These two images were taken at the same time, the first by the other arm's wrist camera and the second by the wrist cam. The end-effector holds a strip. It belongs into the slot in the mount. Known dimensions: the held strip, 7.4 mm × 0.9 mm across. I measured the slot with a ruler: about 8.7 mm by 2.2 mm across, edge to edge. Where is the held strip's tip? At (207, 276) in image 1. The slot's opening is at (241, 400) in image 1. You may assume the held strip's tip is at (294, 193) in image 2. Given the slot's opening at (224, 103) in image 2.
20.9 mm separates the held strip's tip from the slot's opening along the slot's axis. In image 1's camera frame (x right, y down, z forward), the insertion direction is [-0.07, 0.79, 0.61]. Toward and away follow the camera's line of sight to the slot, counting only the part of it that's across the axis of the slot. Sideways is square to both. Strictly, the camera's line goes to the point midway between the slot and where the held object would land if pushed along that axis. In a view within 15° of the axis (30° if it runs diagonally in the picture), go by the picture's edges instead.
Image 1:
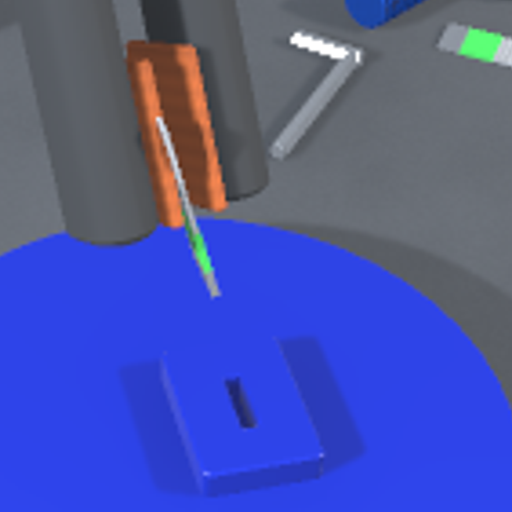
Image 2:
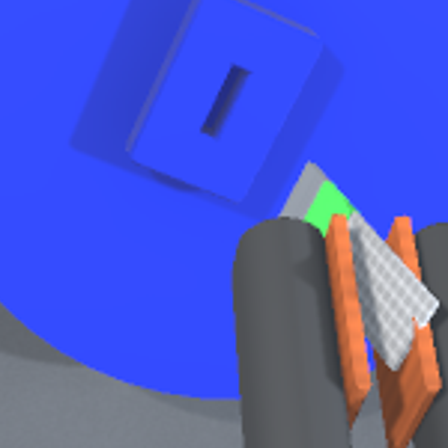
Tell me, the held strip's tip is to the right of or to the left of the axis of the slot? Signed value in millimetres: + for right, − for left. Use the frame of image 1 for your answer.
-5.3
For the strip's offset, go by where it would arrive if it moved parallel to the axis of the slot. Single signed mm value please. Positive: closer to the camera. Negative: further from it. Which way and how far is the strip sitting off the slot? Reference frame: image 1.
0.8
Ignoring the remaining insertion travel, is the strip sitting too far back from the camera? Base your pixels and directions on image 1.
No.
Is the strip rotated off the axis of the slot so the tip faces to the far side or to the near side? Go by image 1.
far side
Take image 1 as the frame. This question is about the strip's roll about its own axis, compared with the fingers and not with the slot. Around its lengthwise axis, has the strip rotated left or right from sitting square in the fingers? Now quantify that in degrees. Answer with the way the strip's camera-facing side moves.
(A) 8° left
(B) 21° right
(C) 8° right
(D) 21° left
D
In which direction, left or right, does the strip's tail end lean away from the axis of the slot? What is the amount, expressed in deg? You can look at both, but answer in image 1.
15° left
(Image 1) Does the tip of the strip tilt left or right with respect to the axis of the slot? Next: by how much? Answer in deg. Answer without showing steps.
15° right
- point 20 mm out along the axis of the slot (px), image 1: (251, 281)
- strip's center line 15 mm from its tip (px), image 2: (360, 272)
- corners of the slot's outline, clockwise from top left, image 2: (232, 65), (249, 73), (216, 139), (199, 132)
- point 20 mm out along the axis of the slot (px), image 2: (252, 164)
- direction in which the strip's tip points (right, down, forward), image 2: [-0.31, -0.61, 0.73]
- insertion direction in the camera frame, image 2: [-0.08, -0.52, 0.85]
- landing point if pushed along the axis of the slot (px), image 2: (260, 126)
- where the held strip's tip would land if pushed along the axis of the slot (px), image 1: (199, 402)
